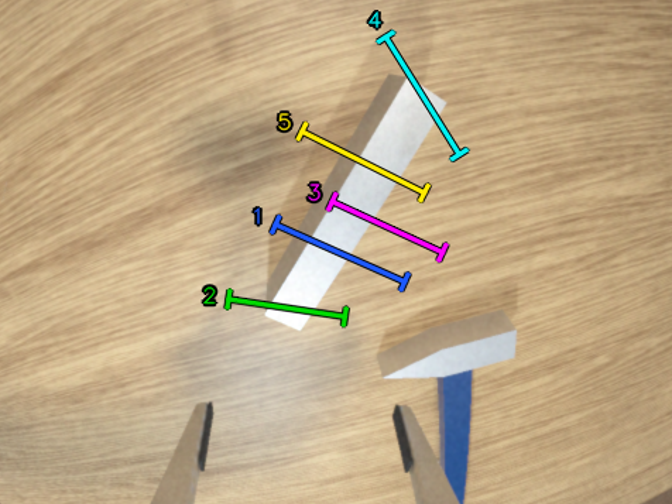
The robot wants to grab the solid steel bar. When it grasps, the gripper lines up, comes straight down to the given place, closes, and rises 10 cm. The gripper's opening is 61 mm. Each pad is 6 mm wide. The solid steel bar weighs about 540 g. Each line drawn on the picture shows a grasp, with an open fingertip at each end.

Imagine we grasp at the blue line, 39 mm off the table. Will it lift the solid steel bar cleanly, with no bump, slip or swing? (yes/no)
no
